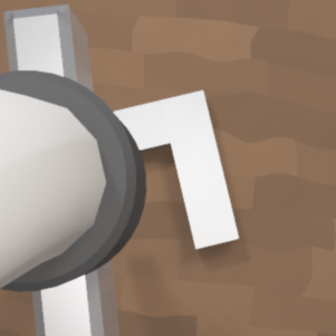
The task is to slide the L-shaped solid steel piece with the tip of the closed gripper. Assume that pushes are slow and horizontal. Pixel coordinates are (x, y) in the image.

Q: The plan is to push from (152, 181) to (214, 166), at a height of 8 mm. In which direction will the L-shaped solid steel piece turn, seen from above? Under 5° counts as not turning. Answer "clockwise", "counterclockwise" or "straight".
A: counterclockwise
